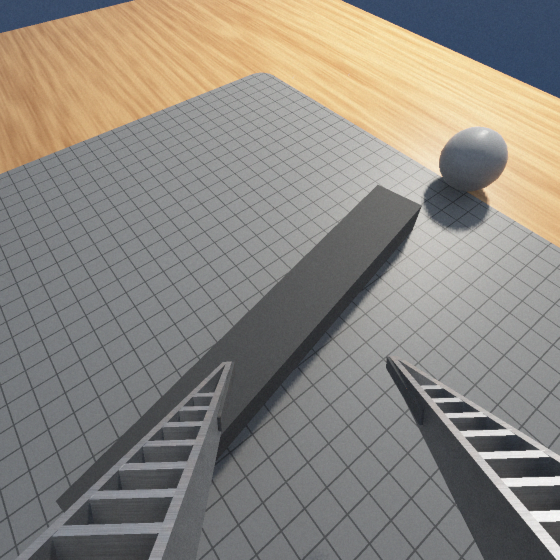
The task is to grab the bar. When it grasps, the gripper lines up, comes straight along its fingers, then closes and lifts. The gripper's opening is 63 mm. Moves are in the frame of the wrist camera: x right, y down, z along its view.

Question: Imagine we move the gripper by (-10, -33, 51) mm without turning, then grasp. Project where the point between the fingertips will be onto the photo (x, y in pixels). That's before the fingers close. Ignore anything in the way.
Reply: (284, 284)

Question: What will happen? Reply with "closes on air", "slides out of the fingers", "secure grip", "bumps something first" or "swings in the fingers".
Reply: closes on air

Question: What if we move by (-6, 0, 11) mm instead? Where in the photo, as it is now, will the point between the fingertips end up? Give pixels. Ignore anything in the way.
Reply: (294, 359)

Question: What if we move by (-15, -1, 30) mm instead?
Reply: (275, 348)

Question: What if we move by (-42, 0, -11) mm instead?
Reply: (205, 371)
